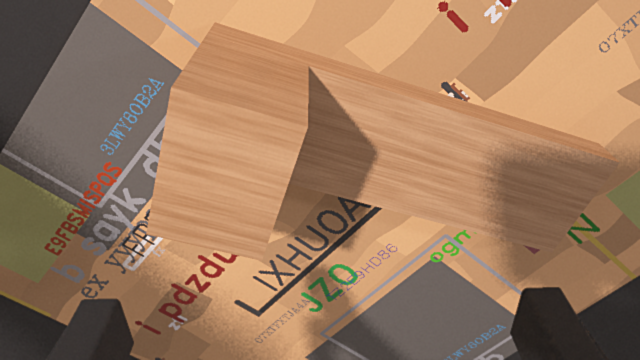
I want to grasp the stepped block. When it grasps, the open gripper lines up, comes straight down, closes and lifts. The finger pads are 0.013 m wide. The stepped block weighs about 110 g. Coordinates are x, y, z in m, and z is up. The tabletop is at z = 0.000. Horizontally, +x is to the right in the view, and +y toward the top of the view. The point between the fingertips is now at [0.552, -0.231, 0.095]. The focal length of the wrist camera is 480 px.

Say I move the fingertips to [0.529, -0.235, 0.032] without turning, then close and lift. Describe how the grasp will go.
It's held firmly, and lifts cleanly.
